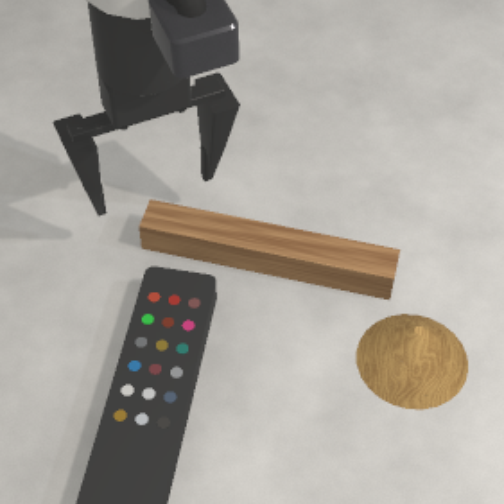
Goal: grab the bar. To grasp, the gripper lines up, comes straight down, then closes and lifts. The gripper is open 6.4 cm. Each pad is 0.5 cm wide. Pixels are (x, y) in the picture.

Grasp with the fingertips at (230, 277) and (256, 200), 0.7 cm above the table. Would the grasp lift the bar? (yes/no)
yes
